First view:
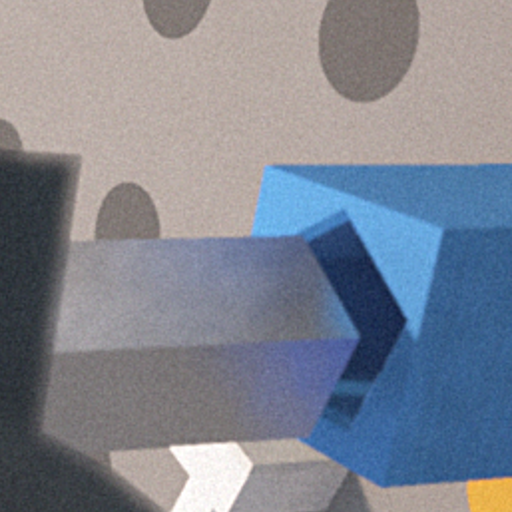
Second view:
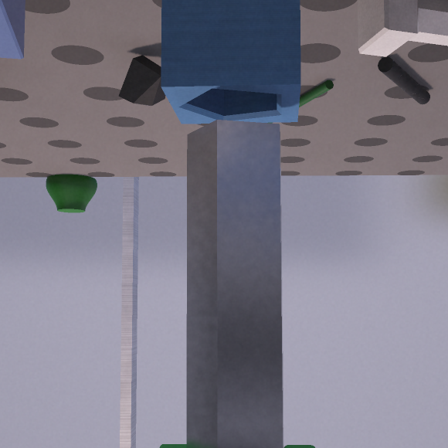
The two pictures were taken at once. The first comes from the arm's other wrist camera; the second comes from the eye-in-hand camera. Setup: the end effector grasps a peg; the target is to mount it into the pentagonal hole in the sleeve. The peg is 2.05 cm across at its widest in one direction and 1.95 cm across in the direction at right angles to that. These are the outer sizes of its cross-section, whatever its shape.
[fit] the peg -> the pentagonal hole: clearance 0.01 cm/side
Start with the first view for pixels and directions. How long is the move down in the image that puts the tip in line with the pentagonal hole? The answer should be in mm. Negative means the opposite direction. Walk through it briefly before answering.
Tip at (282, 336), pentagonal hole at (320, 319)
Gap along the axis ≈ 6.6 mm
Pushed straight in, it lands at (334, 334)
Its miss has a component of 15.0 px down in the image
Scale that way ≈ 9.57 px/mm
Offset = 15.0 / 9.57 = 1.6 mm
Answer: -1.6
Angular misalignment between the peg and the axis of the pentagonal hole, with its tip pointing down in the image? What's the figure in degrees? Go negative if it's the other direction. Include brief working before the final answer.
Tip at (282, 336)
20 mm back along its center line: (115, 344)
If it were straight, that would be at (114, 343)
The difference has a component of 0.8 px down in the image
At about 10.1 px/mm, that's 0.8 / 10.1 = 0.1 mm
Its back end leans asin(0.1 / 20) = 0° that way
Answer: 0
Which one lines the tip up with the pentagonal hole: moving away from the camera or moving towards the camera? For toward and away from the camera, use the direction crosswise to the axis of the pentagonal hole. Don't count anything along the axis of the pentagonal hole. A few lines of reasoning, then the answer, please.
The first view: tip at (282, 336), pentagonal hole at (320, 319)
The second view: tip at (238, 133), pentagonal hole at (235, 106)
Let g be the gap along the axis, d the offset away from the first view's camera, and s the offset downward in the first view
s ≈ 1.6 mm
In the first view it looks 3.7 mm out along the axis: 0.75 g + 0.66 d = 3.7
In the second view it looks 5.5 mm out along the axis: 0.95 g + 0.27 d - 0.12 s = 5.5
Solving: g = 6.5 mm, d = -1.8 mm
Answer: Away
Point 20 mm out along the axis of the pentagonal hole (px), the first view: (158, 326)
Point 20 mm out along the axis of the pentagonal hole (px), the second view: (235, 199)
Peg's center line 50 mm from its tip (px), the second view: (239, 376)
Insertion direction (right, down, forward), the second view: [0.00, -1.00, 0.08]
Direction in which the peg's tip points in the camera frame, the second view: [-0.01, -1.00, 0.09]
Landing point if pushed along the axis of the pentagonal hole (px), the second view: (238, 102)
